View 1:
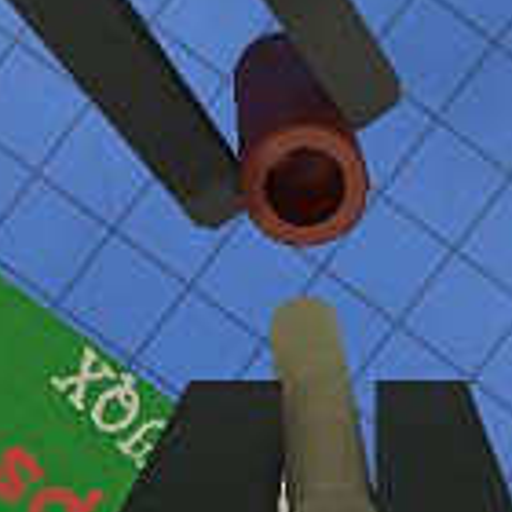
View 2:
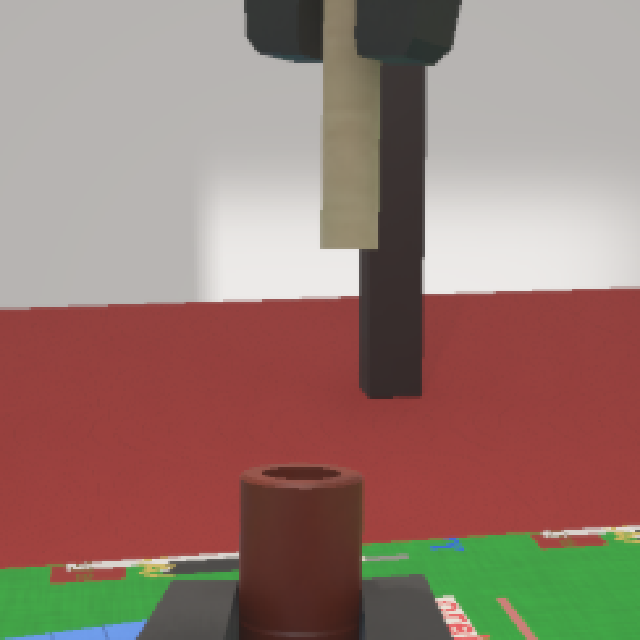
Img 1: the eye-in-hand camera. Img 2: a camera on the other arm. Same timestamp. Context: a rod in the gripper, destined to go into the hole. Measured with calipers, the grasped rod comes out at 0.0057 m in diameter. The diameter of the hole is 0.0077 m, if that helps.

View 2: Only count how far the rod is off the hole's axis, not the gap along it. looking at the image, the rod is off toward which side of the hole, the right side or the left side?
the right side
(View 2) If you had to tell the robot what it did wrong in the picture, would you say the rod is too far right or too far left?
I'd say it's too far right.
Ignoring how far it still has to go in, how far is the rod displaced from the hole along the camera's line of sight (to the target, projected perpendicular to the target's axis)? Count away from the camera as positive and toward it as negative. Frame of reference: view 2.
+4 mm
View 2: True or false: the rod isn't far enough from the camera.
False
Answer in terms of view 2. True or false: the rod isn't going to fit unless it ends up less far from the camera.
True
